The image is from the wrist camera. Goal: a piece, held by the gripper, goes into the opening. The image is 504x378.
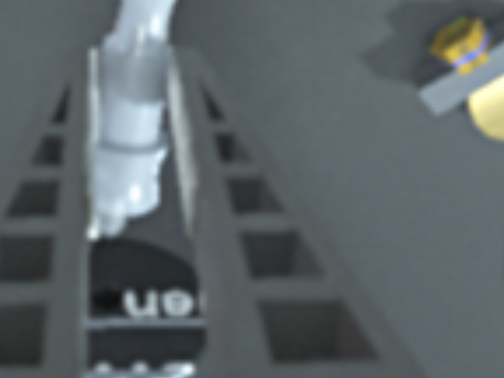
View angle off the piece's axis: 58 degrees
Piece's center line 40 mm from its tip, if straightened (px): (100, 17)
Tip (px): (106, 228)
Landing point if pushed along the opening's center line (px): (108, 306)
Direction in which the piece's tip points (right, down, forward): [-0.15, 0.93, 0.32]
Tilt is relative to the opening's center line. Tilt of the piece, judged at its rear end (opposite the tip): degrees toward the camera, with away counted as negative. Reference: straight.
-6°
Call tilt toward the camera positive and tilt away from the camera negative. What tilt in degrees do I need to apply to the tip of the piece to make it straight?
-6°
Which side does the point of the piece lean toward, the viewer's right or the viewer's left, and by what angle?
The viewer's left, 10°
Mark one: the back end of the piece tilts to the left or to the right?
right
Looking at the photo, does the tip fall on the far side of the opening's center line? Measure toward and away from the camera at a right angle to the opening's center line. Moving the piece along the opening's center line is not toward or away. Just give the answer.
No
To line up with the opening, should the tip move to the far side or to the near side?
Far side
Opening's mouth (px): (107, 297)
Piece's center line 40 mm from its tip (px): (145, 10)
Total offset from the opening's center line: 2.3 mm
